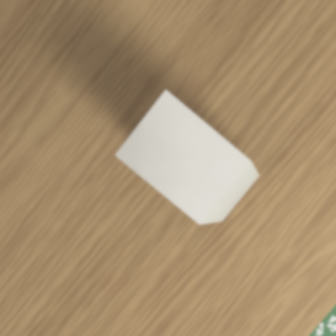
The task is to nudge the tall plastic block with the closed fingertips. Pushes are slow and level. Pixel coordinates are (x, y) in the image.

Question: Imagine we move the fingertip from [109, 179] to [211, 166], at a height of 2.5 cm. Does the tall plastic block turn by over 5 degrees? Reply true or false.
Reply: true
